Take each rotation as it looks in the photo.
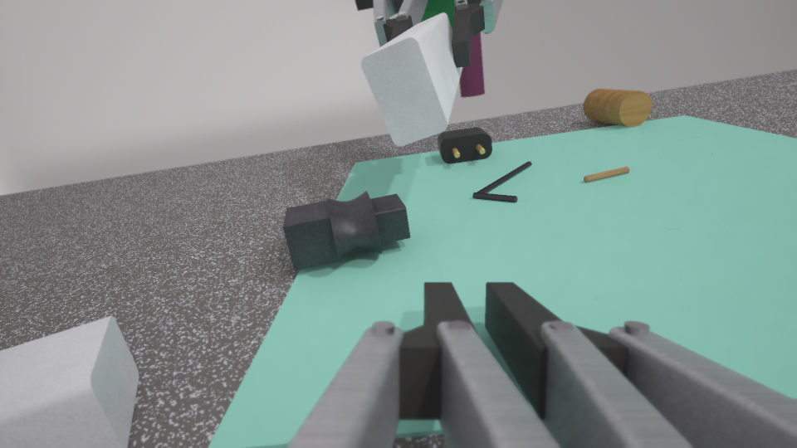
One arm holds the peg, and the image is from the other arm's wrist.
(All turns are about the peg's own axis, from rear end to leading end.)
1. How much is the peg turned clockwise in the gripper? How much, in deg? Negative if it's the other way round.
-13
